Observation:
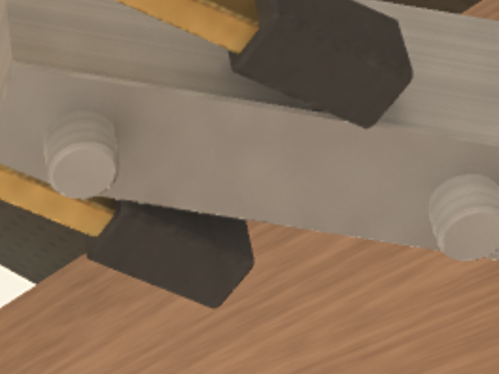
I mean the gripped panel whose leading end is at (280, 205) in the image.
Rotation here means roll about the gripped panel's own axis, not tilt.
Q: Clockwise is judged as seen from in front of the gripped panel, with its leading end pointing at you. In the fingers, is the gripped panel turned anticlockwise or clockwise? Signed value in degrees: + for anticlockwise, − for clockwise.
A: +15

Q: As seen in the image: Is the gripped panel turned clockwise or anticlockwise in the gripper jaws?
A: anticlockwise

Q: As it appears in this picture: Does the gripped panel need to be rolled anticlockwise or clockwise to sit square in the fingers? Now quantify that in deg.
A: 15 degrees clockwise

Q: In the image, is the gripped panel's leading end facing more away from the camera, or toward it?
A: toward
